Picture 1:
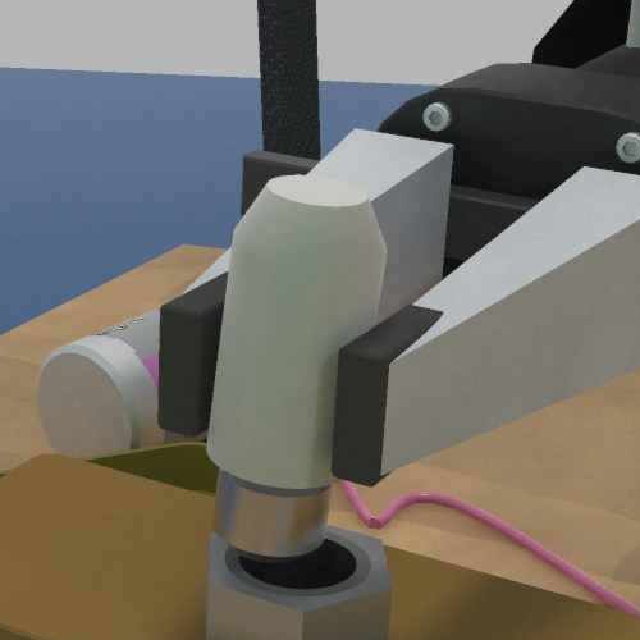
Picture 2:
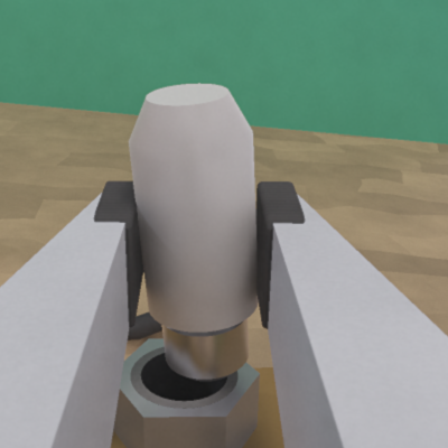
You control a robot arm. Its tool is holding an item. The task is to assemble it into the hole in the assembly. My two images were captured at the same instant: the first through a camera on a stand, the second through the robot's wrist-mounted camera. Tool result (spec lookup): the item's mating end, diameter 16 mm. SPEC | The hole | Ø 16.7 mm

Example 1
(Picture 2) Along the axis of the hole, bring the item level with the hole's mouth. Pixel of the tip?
x=207, y=371
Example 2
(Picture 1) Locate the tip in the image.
x=266, y=543
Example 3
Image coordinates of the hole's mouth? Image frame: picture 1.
x=297, y=560
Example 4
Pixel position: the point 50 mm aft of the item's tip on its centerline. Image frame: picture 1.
x=314, y=207
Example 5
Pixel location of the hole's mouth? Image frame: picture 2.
x=184, y=374
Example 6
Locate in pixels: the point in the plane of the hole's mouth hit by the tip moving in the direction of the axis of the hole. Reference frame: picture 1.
x=265, y=555
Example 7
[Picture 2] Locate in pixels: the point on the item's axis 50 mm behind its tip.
x=188, y=108
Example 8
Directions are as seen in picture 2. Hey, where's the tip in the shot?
x=208, y=363
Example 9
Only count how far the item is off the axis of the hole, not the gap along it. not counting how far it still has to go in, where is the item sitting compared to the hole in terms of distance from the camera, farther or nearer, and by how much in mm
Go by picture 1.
farther, 1 mm
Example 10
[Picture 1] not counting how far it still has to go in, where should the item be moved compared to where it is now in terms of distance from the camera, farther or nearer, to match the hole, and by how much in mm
nearer, 1 mm
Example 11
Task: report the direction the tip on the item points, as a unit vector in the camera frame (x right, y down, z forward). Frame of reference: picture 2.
[0.08, 0.90, 0.44]
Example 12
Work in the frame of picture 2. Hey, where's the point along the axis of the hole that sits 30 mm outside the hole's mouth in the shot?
x=183, y=230
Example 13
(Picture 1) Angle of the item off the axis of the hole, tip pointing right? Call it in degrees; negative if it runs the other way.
-4.8
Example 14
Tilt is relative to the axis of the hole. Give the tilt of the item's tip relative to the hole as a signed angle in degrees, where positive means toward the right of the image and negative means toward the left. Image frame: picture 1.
-4.8°
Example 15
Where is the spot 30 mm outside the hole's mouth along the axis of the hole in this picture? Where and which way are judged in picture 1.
x=309, y=364
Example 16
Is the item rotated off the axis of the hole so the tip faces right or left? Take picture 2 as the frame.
Right
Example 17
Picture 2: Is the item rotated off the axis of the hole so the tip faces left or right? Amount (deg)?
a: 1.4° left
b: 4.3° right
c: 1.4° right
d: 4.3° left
b
